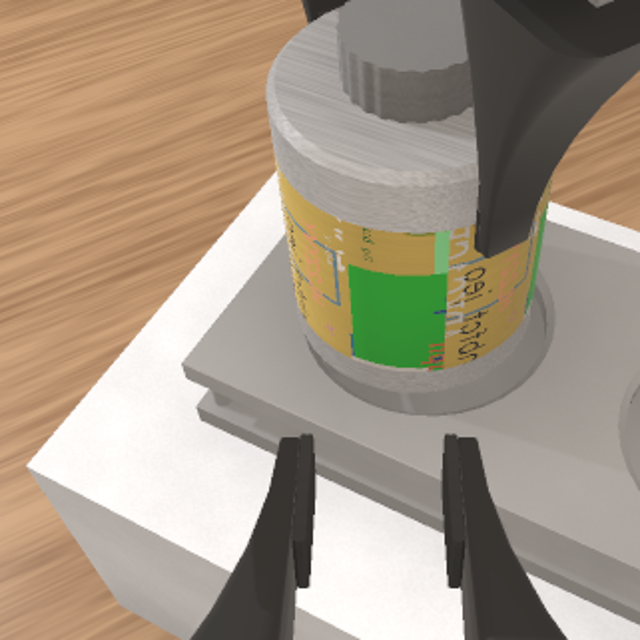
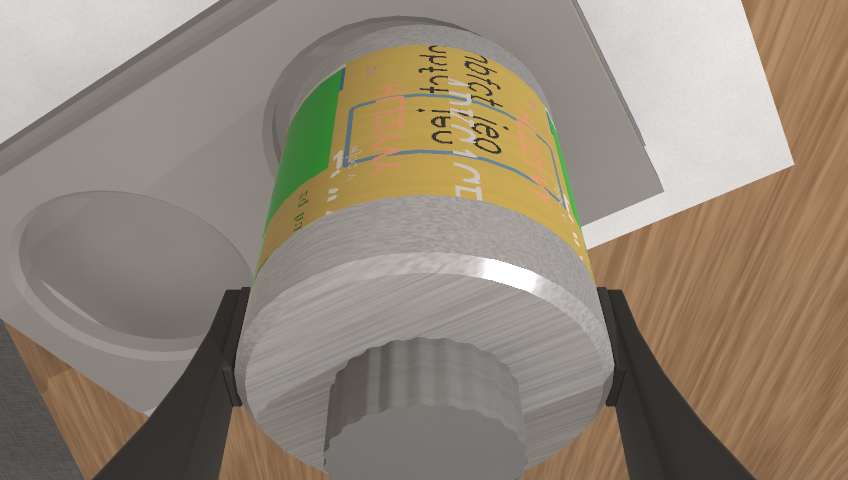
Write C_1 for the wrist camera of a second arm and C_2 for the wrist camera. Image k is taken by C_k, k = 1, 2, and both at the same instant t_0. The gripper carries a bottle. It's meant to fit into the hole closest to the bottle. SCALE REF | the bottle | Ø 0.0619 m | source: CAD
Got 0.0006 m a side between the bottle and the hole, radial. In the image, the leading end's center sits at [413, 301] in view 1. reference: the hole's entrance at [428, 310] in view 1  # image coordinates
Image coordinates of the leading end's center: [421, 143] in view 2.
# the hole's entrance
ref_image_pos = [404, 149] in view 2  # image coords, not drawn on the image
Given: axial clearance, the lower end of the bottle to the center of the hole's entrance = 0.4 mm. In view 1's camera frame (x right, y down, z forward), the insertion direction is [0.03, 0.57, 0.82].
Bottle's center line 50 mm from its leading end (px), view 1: [414, 159]
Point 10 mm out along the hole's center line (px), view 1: [428, 285]
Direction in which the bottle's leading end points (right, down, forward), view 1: [0.03, 0.58, 0.81]
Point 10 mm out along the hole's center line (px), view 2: [403, 174]
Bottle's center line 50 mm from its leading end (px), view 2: [423, 296]
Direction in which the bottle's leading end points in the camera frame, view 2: [-0.01, -0.67, 0.74]
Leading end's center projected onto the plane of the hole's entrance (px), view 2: [421, 142]
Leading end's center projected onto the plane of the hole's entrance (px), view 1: [413, 302]
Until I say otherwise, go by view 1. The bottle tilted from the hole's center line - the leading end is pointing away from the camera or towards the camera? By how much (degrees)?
0°
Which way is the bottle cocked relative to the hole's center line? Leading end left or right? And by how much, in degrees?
0°
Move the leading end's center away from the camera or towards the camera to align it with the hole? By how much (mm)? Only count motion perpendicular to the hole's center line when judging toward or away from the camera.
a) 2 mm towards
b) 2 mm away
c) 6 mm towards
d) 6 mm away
a
